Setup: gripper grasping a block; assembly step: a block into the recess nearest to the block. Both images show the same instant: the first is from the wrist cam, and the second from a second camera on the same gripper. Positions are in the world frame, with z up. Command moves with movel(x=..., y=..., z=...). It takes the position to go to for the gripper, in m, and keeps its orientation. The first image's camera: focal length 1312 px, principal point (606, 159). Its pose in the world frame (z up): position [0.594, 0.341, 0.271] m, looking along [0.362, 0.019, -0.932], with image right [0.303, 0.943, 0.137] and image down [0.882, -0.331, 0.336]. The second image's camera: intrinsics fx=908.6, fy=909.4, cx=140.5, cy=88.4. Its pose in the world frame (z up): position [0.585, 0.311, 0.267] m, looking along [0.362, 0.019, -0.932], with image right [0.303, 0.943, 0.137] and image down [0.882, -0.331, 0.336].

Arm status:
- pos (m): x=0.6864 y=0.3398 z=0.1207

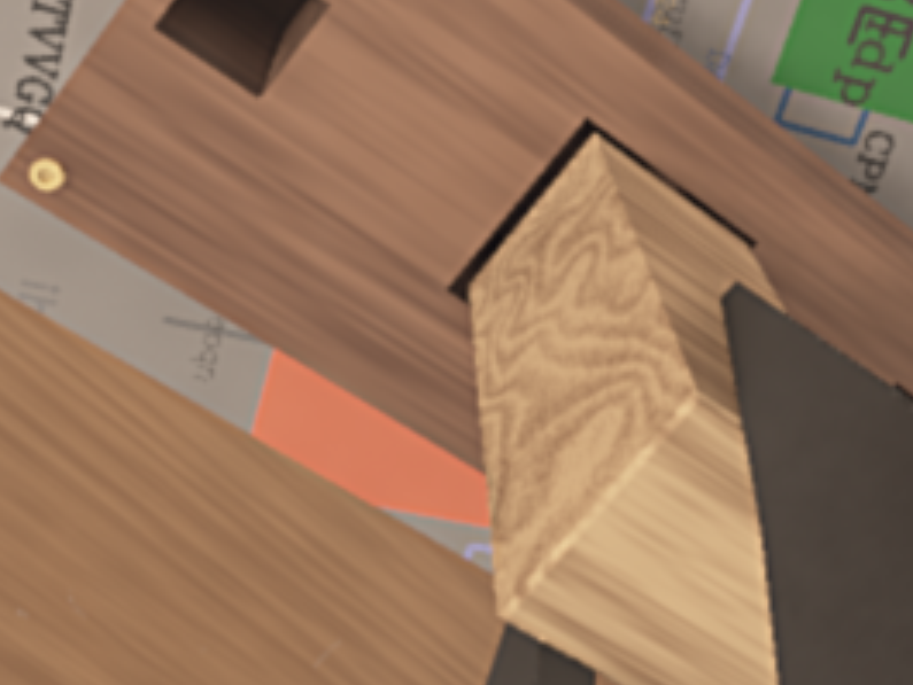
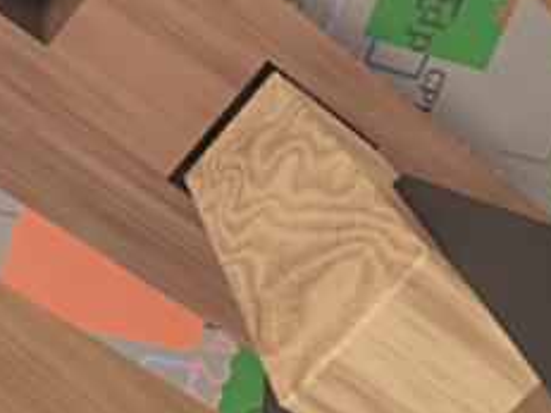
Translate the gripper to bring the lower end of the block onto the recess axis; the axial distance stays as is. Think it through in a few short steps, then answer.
Now at x=0.6864 y=0.3398 z=0.1207
Move by x=0.0015 y=-0.0010 z=0.0000
x: 0.6864 + 0.0015 = 0.6879
y: 0.3398 - 0.0010 = 0.3388
z: 0.1207 + 0.0000 = 0.1207
So: movel(x=0.6879, y=0.3388, z=0.1207)
